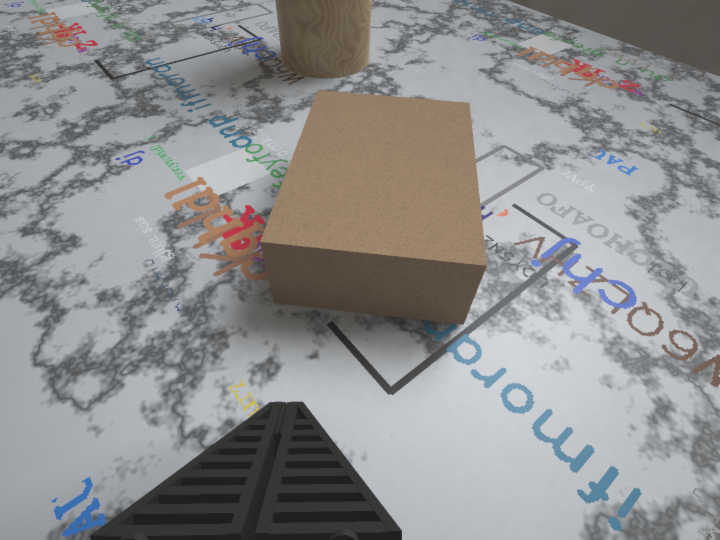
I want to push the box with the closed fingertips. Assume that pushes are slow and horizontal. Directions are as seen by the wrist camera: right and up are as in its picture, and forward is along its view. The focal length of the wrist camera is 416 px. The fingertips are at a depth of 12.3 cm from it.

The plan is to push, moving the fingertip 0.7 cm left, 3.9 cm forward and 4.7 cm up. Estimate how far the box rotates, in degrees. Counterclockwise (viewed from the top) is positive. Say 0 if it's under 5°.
-9

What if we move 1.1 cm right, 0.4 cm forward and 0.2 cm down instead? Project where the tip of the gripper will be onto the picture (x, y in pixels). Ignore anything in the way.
(325, 417)

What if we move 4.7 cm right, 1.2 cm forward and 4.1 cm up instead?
(438, 276)
